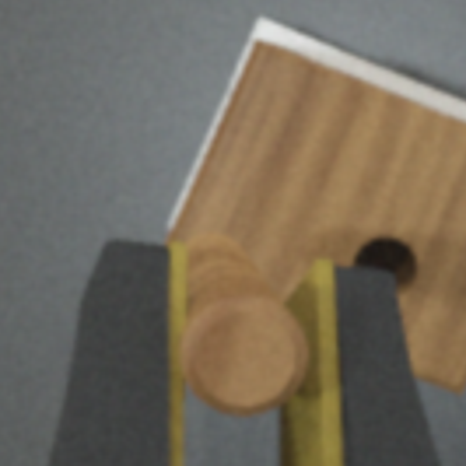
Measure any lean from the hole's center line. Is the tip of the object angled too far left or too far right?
Too far left

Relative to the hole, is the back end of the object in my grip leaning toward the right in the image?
Yes

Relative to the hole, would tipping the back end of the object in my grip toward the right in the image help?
No

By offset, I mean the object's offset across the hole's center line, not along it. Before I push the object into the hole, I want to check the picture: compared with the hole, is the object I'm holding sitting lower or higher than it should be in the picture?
higher

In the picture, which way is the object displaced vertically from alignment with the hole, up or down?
Up

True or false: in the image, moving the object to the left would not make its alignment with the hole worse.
False

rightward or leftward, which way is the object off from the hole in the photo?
leftward

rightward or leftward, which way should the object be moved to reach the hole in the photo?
rightward

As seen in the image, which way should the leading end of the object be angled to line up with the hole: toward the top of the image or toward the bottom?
top

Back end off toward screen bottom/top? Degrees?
Toward screen top, 4°
